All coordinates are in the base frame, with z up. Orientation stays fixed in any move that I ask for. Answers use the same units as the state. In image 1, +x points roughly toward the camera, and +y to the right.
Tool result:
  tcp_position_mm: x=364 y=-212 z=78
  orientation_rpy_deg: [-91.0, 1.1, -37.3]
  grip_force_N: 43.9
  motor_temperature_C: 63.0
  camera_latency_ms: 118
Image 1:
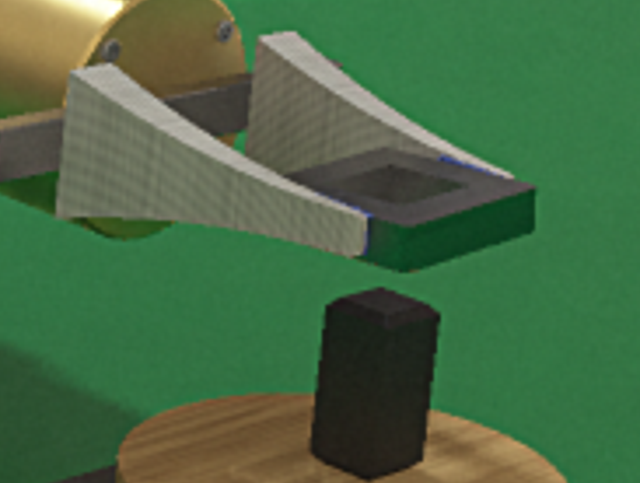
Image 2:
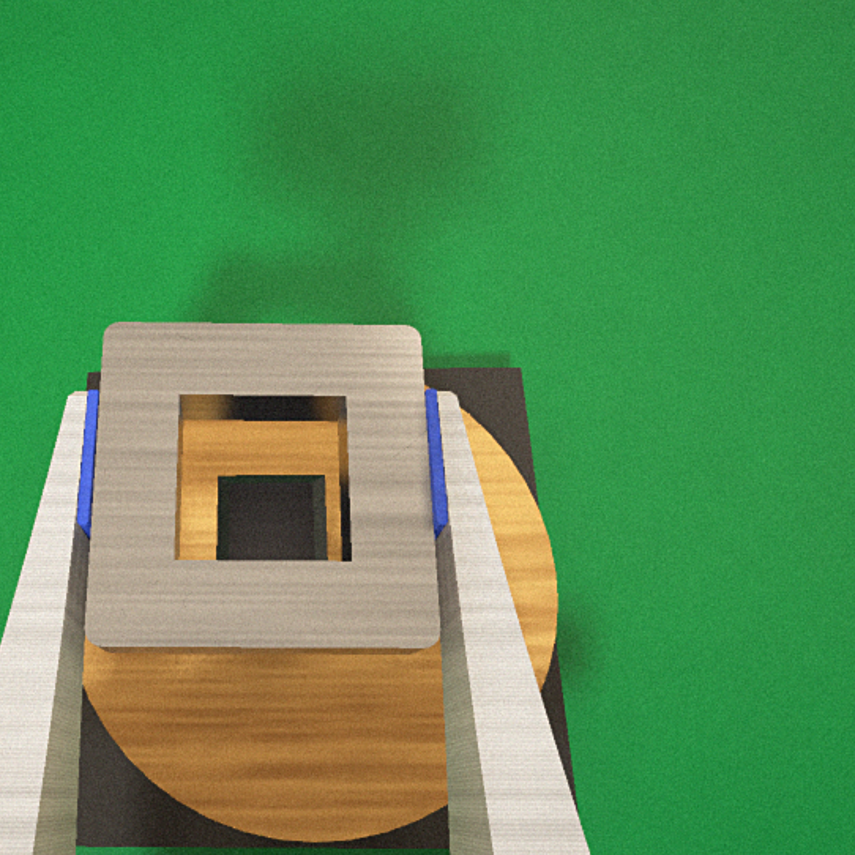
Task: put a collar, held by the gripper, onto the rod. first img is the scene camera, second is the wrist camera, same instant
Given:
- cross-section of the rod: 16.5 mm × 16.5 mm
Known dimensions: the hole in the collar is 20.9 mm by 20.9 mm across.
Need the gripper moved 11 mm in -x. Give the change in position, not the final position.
x=-11 y=0 z=0
